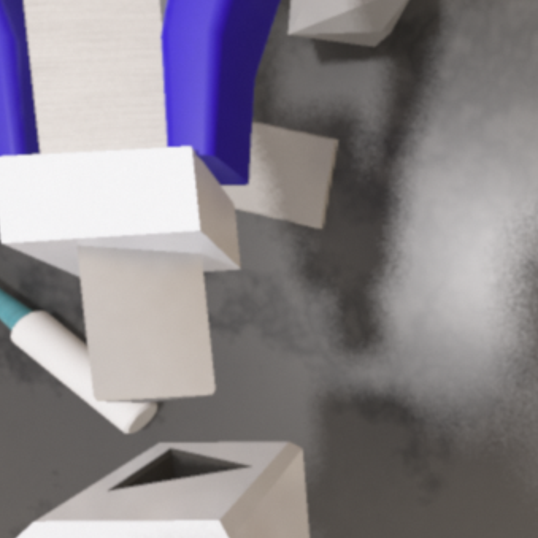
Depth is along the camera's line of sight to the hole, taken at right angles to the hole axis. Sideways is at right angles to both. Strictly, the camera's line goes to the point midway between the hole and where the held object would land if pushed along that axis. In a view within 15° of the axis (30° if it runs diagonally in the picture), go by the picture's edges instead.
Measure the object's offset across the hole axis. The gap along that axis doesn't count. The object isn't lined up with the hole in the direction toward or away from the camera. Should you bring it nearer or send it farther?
Farther
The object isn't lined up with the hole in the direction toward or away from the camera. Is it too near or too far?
Too near
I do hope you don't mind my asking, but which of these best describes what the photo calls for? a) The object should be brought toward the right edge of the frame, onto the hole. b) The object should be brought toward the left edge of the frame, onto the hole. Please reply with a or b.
a
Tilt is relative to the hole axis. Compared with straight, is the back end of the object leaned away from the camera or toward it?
Away from the camera
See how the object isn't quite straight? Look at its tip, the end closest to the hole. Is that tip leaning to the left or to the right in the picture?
Left
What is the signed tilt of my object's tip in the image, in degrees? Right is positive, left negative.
-2°
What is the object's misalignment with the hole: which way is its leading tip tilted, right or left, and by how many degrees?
Left, 2 degrees
